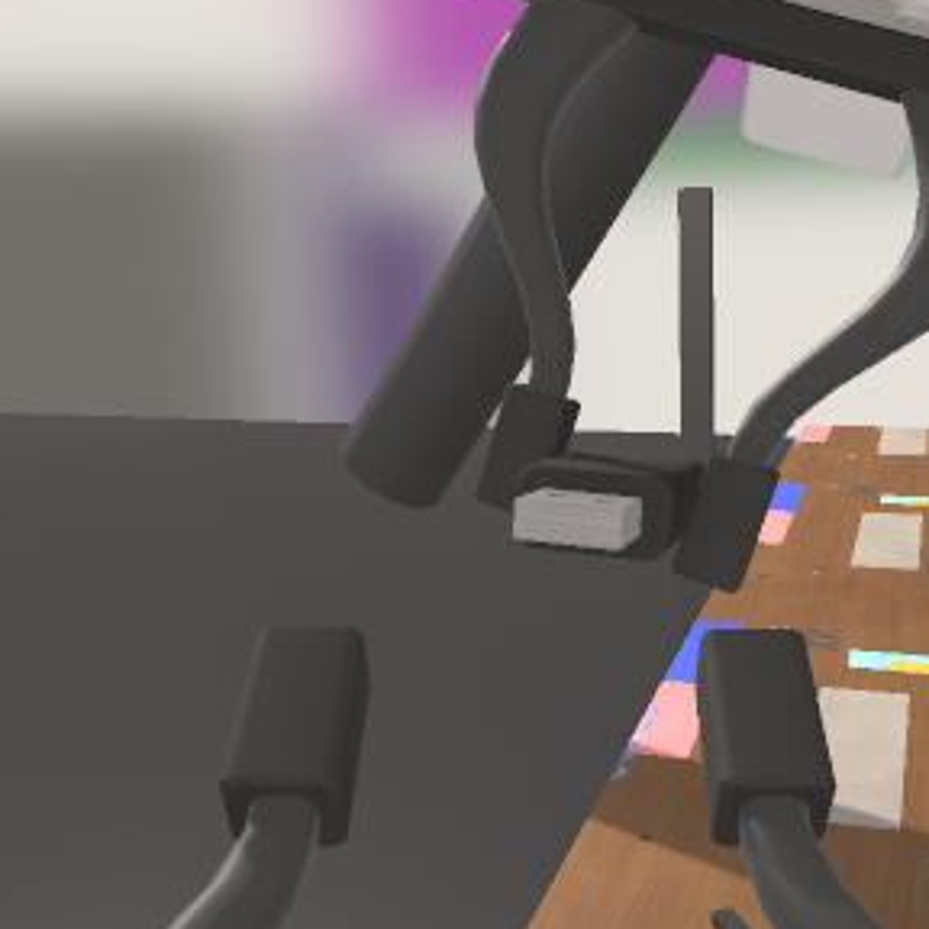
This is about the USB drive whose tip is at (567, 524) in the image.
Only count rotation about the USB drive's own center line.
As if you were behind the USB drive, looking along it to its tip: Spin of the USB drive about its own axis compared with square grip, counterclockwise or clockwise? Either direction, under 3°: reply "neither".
Clockwise
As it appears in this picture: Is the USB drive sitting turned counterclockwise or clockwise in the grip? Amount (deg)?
14° counterclockwise
